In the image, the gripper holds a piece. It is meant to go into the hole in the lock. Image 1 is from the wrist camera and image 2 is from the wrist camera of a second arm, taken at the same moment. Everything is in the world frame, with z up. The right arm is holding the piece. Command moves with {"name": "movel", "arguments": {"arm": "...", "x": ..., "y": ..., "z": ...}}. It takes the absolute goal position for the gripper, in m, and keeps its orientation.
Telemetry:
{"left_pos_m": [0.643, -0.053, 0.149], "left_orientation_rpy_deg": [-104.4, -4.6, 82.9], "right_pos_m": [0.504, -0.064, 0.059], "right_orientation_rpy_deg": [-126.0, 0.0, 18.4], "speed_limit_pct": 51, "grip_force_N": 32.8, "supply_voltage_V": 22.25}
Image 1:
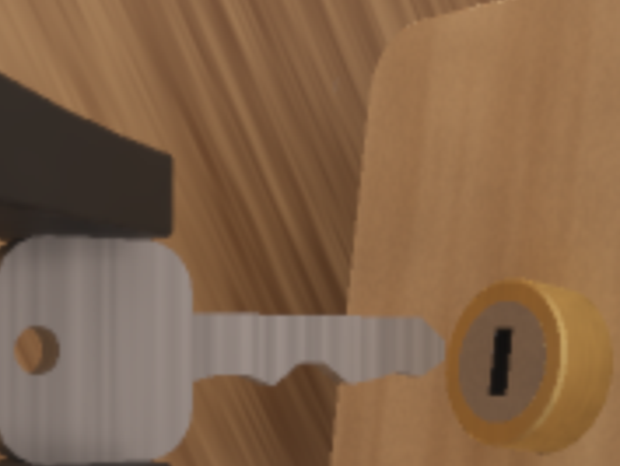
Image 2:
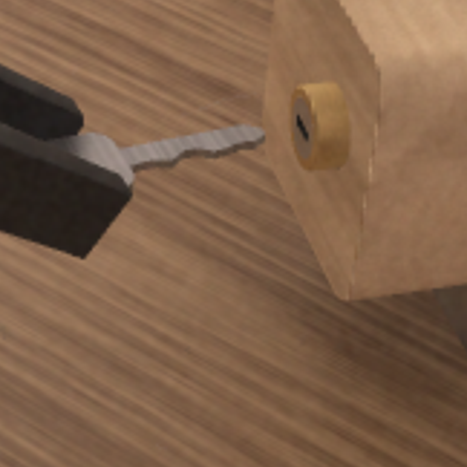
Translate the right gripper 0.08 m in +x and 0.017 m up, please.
{"name": "movel", "arguments": {"arm": "right", "x": 0.584, "y": -0.064, "z": 0.076}}
